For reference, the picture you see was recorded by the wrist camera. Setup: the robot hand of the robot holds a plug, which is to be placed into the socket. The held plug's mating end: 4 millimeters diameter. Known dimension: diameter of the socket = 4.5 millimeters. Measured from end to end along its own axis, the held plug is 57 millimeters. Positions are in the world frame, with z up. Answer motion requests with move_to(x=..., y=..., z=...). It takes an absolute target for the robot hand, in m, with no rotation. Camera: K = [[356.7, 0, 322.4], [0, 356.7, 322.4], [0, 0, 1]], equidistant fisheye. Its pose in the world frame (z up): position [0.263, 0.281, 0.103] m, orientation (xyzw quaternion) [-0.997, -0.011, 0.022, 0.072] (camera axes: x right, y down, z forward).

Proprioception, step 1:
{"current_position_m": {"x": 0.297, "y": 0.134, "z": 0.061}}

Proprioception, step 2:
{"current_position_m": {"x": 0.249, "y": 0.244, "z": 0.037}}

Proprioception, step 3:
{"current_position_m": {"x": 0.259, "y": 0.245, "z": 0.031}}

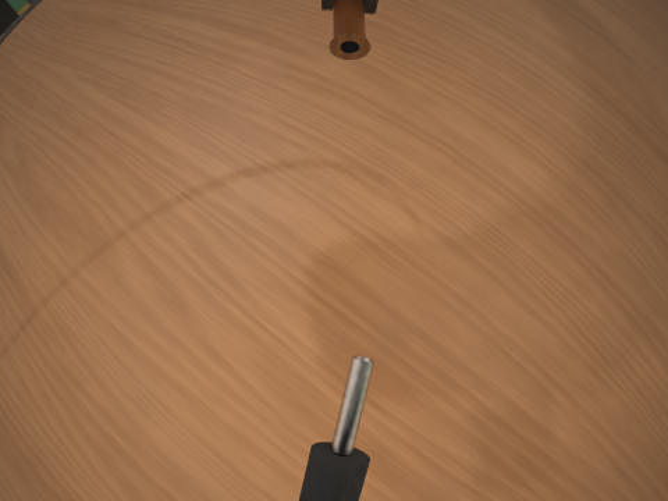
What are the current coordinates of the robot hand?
{"x": 0.259, "y": 0.245, "z": 0.031}

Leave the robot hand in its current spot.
move_to(x=0.259, y=0.245, z=0.031)

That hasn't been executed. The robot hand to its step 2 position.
move_to(x=0.249, y=0.244, z=0.037)

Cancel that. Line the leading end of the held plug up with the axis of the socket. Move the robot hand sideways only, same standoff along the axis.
move_to(x=0.257, y=0.246, z=0.027)
